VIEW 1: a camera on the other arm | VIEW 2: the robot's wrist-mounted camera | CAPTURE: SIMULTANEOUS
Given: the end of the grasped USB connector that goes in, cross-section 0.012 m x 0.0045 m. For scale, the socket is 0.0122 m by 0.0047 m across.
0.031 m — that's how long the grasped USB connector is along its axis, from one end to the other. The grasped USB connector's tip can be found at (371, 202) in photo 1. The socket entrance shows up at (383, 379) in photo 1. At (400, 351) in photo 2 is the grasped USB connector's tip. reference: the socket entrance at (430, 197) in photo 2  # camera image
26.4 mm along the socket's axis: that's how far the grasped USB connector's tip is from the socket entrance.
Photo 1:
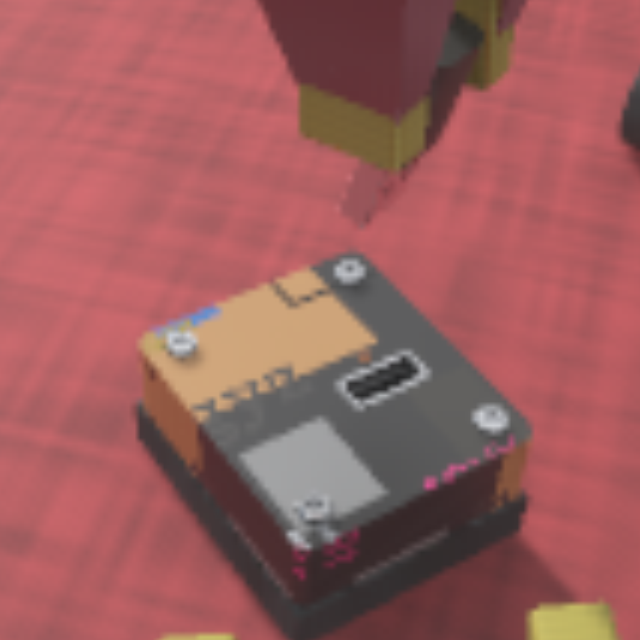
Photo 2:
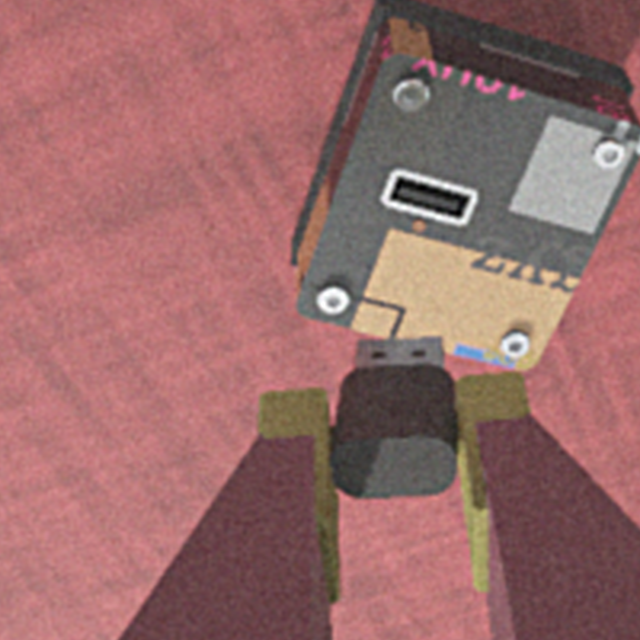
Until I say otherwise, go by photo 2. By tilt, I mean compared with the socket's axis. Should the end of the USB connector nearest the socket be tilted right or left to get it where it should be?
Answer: left

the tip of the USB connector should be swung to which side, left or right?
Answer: left

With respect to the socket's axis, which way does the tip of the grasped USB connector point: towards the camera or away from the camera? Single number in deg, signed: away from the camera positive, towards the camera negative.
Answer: 14

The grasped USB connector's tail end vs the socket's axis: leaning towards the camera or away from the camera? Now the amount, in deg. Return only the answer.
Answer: towards, 14 degrees

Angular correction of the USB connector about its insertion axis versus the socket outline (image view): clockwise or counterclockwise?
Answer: clockwise

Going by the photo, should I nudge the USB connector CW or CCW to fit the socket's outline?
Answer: Nudge it 22° CW.

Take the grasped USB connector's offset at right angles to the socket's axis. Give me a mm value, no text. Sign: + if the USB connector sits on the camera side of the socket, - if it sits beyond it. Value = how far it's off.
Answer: -8.3

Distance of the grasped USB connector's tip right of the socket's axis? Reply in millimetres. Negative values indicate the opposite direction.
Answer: -6.8

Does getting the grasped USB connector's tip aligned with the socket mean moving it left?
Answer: no

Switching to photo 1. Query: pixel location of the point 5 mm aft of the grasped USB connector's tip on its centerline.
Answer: (382, 177)

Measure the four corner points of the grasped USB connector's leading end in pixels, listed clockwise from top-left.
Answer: (337, 212), (381, 175), (405, 192), (362, 229)

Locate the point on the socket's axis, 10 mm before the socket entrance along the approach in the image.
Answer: (388, 332)

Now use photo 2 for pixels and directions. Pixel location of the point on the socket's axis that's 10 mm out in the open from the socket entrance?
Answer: (435, 232)

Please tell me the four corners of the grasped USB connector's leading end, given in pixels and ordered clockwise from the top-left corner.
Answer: (356, 338), (443, 335), (444, 364), (358, 368)

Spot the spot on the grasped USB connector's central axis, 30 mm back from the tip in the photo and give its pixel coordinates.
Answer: (393, 463)

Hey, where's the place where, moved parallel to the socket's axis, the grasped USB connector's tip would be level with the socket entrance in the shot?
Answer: (391, 247)

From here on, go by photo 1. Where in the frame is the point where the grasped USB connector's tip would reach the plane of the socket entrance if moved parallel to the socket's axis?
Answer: (359, 332)

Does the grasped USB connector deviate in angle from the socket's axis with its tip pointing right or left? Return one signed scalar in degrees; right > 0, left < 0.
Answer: -14

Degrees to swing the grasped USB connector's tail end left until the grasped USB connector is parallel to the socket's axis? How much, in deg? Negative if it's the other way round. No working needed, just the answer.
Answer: 14
